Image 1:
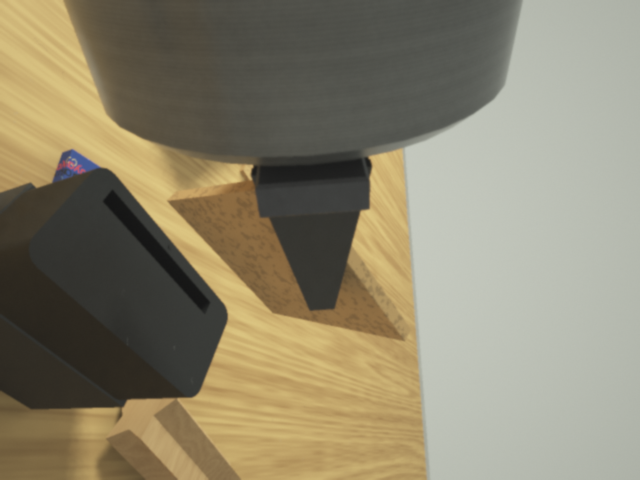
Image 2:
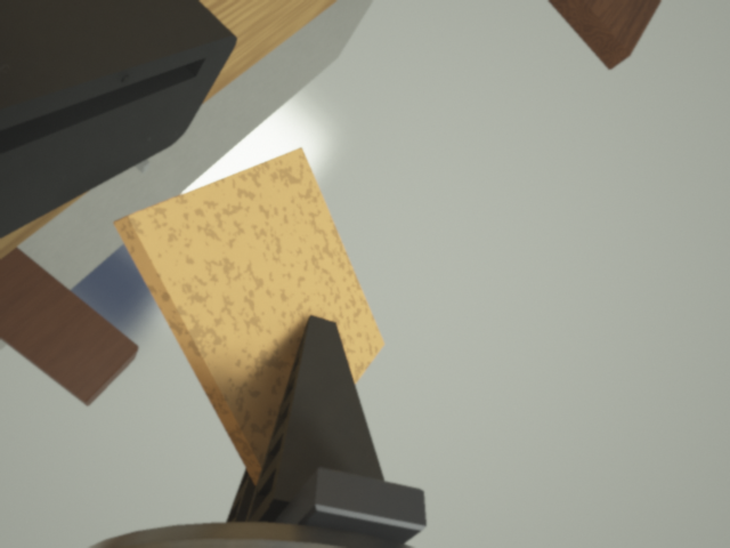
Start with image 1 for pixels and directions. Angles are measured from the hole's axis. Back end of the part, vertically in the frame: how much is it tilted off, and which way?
7°, down

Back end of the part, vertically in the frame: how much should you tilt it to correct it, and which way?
7°, up

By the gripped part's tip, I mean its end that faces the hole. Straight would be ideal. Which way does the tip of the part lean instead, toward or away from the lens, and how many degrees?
Away from the lens, 24°

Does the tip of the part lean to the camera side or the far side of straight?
It leans to the far side, by 24°.

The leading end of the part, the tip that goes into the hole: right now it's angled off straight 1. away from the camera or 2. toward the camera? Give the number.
1

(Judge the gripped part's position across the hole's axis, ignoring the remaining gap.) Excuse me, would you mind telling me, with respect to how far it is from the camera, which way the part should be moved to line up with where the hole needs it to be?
Nearer the camera

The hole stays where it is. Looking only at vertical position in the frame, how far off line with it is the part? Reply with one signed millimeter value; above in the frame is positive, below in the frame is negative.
-4.6 mm

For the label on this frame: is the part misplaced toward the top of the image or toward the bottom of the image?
Bottom

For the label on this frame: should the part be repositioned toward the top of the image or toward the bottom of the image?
Top
